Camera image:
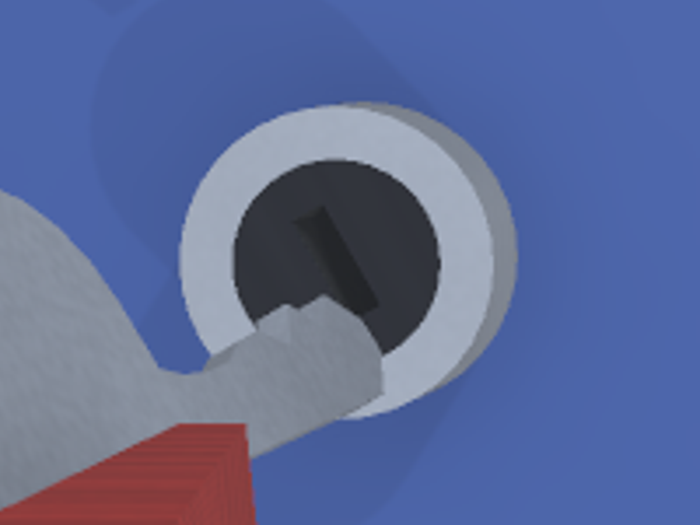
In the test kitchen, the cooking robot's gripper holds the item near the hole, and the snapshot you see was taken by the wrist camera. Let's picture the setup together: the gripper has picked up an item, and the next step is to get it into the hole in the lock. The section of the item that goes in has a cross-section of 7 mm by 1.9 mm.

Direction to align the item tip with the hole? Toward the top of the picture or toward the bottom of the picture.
up

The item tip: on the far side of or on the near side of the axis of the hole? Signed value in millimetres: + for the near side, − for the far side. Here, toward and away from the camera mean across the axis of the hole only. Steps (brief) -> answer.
Leading end at (357, 343), hole at (336, 263)
Gap along the axis ≈ 7.6 mm
Pushed straight in, it lands at (400, 326)
Its miss has a component of 39.1 px to the near side
Scale that way ≈ 16.01 px/mm
Offset = 39.1 / 16.01 = 2.4 mm
Final answer: 2.4

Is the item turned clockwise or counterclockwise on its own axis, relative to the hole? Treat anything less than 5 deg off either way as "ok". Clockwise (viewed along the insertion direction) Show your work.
Across its leading end, its midline runs from (348, 328) to (366, 358)
Matched to the hole, that would run from (348, 328) to (366, 359)
So it's rolled about 1° counterclockwise
Final answer: ok

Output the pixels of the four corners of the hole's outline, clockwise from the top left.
(292, 221), (323, 203), (380, 305), (350, 322)

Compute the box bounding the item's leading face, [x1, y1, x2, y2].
[334, 320, 380, 367]

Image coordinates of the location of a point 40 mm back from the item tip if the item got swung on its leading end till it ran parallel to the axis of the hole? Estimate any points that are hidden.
(31, 472)

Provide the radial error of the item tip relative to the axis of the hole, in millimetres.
5.6 mm
